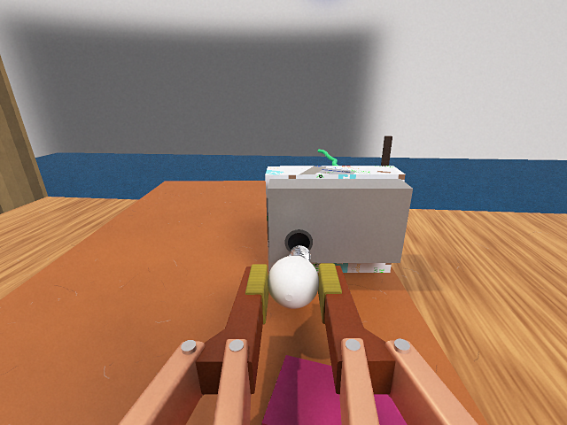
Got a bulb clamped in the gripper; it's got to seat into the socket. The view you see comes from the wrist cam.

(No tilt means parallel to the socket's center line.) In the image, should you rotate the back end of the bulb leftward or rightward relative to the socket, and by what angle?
Rightward, 9°

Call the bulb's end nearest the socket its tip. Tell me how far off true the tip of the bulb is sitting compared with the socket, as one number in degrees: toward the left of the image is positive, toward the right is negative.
-9°
